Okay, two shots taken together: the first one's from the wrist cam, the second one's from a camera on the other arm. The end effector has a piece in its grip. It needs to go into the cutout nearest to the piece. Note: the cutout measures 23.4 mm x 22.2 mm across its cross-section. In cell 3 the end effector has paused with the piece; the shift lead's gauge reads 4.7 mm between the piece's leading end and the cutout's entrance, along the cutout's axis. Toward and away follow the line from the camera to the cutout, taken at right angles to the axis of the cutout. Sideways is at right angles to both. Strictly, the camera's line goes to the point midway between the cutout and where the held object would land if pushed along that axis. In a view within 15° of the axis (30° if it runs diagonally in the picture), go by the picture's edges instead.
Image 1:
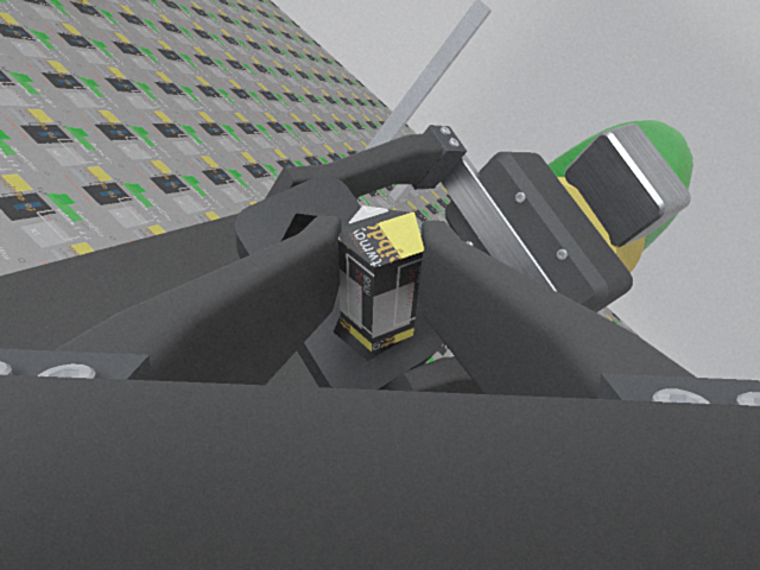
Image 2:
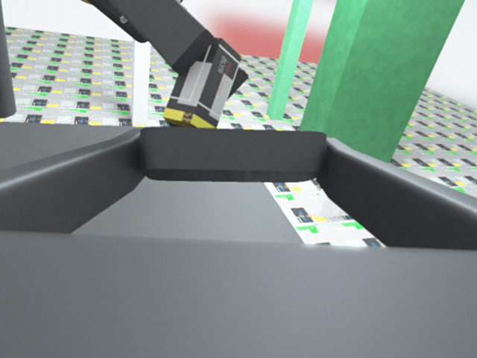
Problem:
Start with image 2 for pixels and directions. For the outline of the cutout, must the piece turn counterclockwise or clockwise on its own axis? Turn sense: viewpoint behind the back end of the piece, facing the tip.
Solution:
counterclockwise

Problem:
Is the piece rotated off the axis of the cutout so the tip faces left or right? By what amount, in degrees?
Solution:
18° left

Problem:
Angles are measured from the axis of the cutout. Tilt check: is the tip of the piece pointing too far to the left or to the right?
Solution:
left

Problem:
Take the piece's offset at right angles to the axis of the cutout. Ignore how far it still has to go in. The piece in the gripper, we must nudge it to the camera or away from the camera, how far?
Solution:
Away from the camera, 1.7 mm.

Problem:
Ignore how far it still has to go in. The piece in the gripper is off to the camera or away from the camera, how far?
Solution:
To the camera, 1.7 mm.

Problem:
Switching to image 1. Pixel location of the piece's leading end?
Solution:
(378, 320)

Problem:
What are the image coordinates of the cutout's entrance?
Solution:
(369, 324)

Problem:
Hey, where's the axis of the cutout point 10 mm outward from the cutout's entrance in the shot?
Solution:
(375, 313)

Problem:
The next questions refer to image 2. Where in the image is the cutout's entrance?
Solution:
(190, 140)

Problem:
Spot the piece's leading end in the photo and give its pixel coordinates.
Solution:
(187, 128)

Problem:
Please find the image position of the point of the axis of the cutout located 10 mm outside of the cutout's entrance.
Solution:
(190, 117)

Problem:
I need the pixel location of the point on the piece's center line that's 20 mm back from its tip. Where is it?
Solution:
(202, 87)

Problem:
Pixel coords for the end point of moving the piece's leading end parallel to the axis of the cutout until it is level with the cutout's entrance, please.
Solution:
(187, 139)

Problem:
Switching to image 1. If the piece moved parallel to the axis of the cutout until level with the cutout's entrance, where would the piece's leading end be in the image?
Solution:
(375, 325)

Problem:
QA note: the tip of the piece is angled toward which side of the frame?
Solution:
Right
